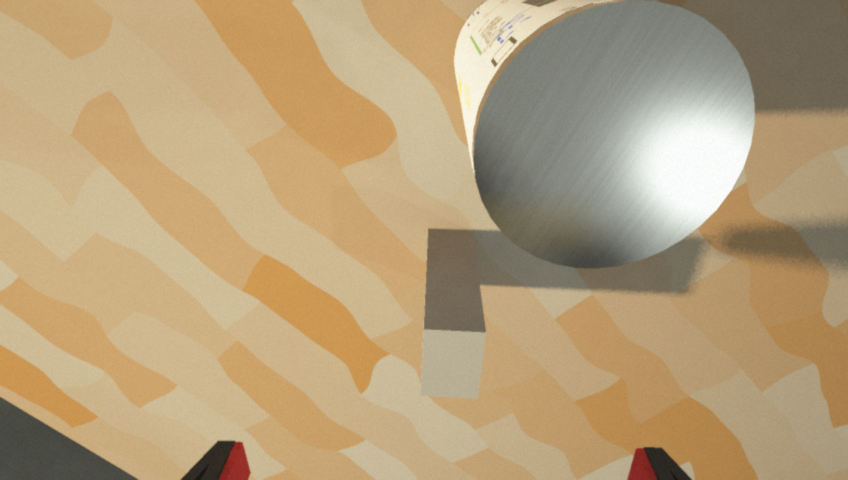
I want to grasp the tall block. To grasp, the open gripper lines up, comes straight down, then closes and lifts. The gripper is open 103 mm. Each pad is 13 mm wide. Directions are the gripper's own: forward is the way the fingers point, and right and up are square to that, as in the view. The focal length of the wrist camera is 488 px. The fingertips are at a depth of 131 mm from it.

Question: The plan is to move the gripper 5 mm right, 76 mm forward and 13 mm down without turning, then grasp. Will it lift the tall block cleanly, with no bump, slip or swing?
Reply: Yes

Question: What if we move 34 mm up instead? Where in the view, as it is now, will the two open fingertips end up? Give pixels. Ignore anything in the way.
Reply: (222, 360) and (658, 365)

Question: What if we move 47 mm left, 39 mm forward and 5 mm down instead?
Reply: (155, 367) and (450, 370)
